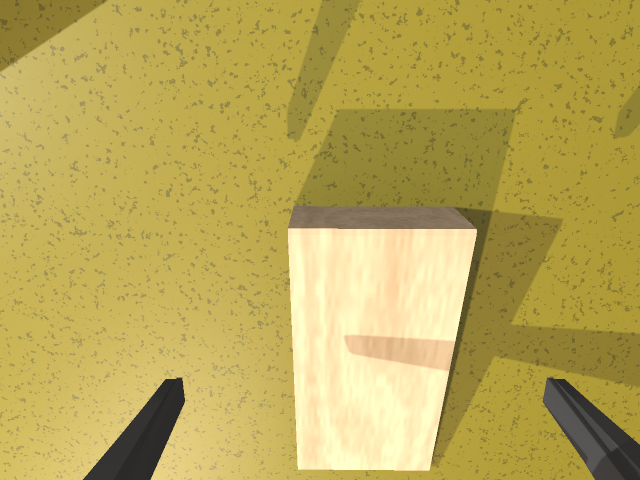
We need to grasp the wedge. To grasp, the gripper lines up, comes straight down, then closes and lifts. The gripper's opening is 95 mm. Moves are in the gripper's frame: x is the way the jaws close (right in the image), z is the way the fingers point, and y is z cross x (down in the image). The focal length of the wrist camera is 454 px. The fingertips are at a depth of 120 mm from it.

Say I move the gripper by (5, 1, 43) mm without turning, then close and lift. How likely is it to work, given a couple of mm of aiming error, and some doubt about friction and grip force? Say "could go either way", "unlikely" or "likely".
likely

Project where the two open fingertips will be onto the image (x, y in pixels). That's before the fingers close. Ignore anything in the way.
(234, 315) and (502, 315)

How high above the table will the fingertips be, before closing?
9 mm

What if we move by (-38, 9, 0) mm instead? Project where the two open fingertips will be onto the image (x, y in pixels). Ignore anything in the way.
(48, 418) and (397, 418)

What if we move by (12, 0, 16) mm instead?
(240, 355) and (560, 355)

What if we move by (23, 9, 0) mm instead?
(272, 418) and (624, 418)

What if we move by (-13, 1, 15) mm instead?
(156, 360) and (478, 359)
